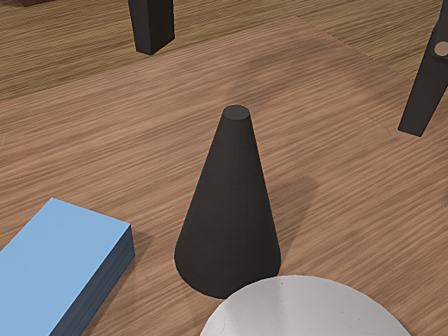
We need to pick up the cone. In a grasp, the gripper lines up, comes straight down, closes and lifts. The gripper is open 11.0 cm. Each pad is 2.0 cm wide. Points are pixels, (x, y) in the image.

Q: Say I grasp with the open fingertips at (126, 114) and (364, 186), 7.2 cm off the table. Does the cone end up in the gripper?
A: Yes
